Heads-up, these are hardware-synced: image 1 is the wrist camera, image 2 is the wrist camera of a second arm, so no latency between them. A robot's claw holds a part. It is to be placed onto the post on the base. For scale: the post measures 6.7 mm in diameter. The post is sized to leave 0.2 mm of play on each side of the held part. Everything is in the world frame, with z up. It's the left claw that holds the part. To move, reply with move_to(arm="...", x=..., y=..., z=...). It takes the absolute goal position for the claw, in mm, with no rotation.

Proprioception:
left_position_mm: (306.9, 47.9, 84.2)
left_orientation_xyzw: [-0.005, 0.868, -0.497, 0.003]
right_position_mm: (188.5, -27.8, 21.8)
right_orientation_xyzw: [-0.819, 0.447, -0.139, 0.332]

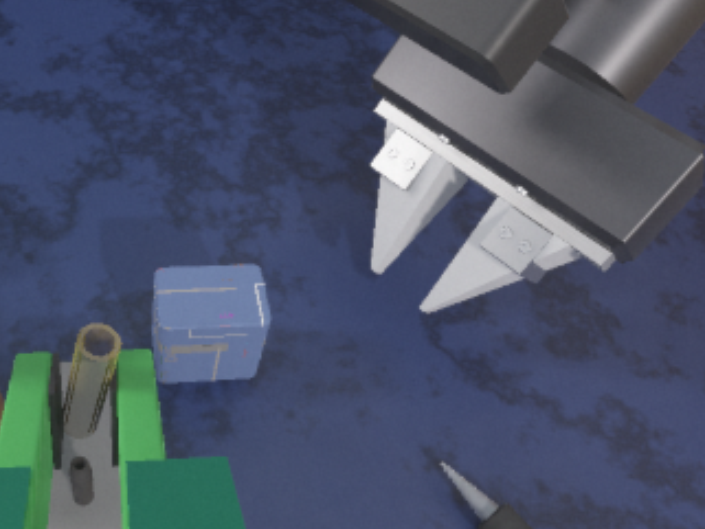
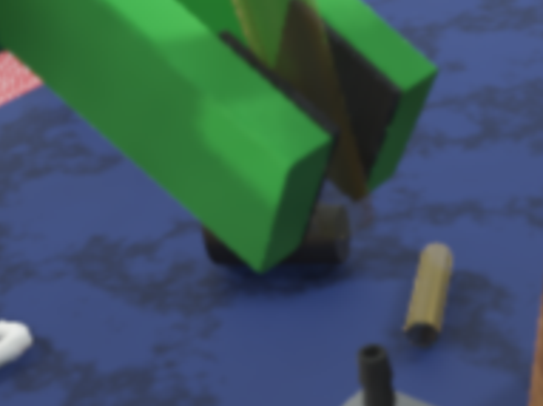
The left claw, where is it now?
(306.9, 47.9, 84.2)
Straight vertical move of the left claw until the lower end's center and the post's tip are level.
move_to(arm="left", x=306.9, y=47.9, z=57.9)
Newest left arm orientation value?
[-0.005, 0.868, -0.497, 0.003]
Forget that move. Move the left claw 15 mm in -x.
move_to(arm="left", x=291.9, y=47.9, z=84.2)
